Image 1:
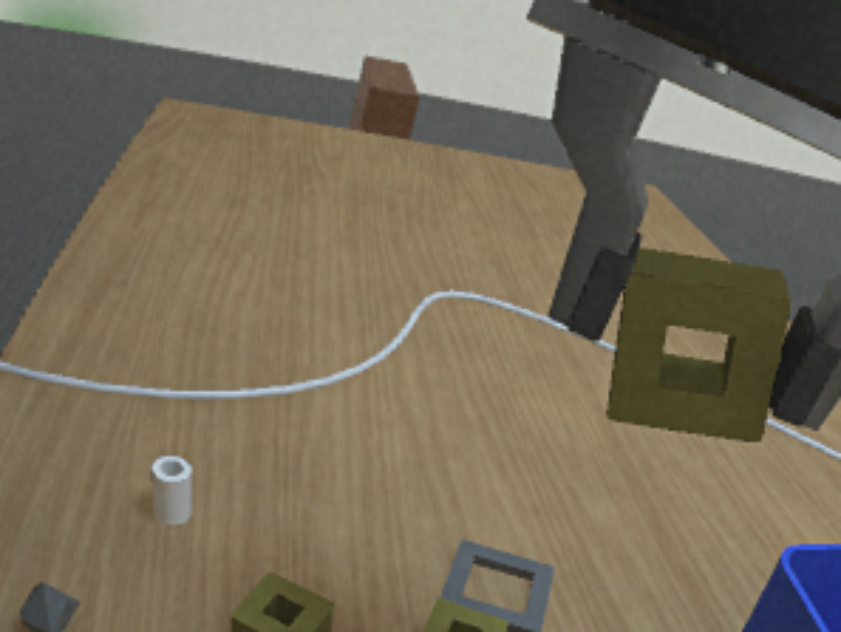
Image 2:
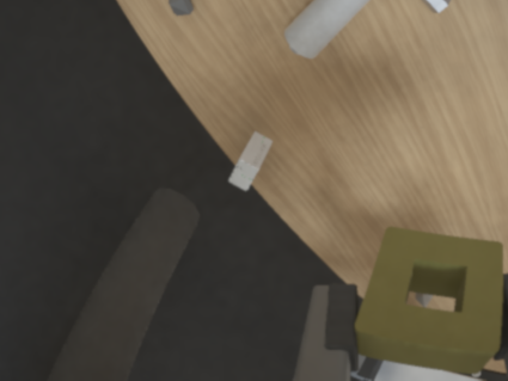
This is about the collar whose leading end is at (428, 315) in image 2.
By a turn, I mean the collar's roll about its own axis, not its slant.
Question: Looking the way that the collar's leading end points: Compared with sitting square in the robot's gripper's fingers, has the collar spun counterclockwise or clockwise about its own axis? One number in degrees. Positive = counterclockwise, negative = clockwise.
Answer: -15

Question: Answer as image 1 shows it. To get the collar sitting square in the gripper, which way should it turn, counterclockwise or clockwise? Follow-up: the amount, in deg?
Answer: 15° clockwise

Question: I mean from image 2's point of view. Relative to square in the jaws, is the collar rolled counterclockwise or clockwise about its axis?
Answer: clockwise
